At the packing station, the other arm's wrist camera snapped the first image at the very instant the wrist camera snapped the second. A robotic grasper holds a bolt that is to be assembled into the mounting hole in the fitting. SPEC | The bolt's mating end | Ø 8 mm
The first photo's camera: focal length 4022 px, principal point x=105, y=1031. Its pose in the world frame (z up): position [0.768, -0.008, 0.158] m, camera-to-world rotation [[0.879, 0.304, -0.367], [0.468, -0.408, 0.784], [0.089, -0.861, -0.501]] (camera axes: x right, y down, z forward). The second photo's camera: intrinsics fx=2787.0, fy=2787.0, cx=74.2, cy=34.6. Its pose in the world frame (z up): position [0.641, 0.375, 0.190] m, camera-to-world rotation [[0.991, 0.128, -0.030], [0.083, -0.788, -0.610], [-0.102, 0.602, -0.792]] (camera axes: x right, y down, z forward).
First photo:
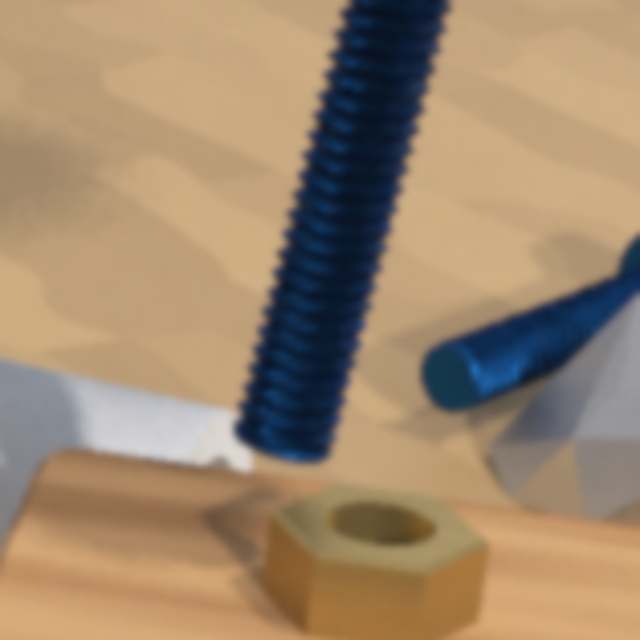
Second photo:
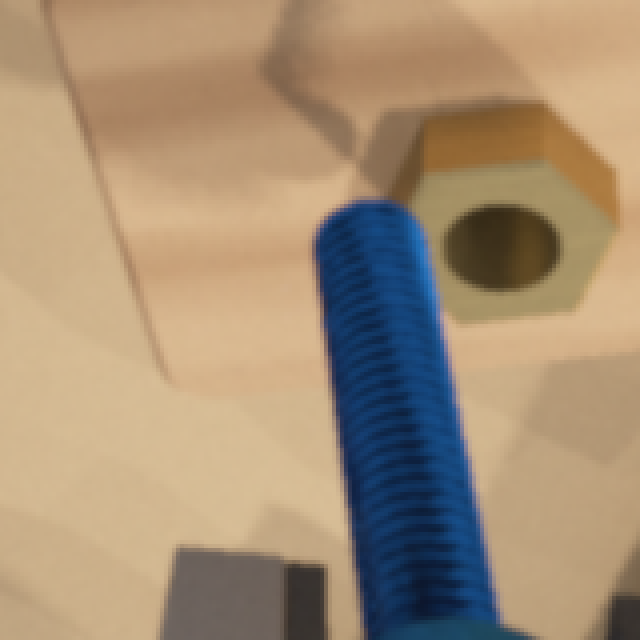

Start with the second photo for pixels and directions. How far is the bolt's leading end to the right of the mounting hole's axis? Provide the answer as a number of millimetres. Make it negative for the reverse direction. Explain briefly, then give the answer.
Tip at x=368, y=242, mounting hole at x=501, y=248
Gap along the axis ≈ 3.1 mm
Pushed straight in, it lands at x=369, y=212
Its miss has a component of 132.8 px left
Scale that way ≈ 14.69 px/mm
Offset = 132.8 / 14.69 = 9.0 mm
=> -9.0

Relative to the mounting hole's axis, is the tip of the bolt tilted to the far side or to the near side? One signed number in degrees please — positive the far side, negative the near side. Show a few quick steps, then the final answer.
Tip at x=368, y=242
30 mm back along its center line: x=417, y=541
If it were straight, that would be at x=358, y=577
The difference has a component of 33.2 px to the near side
At about 11.68 px/mm, that's 33.2 / 11.68 = 2.8 mm
Its rear end leans asin(2.8 / 30) = 5° that way, so its tip points to the far side
=> 5

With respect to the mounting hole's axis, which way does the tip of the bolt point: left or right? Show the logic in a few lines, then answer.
Tip at x=368, y=242
30 mm back along its center line: x=417, y=541
If it were straight, that would be at x=358, y=577
The difference has a component of 59.2 px right
At about 17.13 px/mm, that's 59.2 / 17.13 = 3.5 mm
Its rear end leans asin(3.5 / 30) = 7° that way, so its tip points left
=> Left

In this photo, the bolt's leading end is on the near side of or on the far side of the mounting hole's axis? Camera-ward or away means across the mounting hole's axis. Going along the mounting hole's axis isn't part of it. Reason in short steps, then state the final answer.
The second photo: tip at x=368, y=242, mounting hole at x=501, y=248
The first photo: tip at x=280, y=445, mounting hole at x=380, y=524
Let g be the gap along the axis, d the offset away from the second photo's camera, and s the offset to the right in the second photo
s ≈ -9.0 mm
In the second photo it looks -0.6 mm out along the axis: 0.66 g + 0.75 d + 0.03 s = -0.6
In the first photo it looks 4.8 mm out along the axis: 0.92 g - 0.37 d - 0.08 s = 4.8
Solving: g = 3.1 mm, d = -3.2 mm
=> Near side
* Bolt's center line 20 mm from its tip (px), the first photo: x=348, y=187
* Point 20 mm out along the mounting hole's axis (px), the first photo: x=415, y=264
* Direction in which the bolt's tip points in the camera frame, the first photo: [-0.23, 0.87, 0.44]
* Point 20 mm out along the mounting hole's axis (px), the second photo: x=508, y=458
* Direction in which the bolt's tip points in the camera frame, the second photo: [-0.01, -0.52, 0.85]
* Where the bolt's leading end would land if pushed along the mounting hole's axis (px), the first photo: x=276, y=484

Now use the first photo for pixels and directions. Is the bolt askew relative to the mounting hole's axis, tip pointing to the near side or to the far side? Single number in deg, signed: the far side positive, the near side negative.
-4
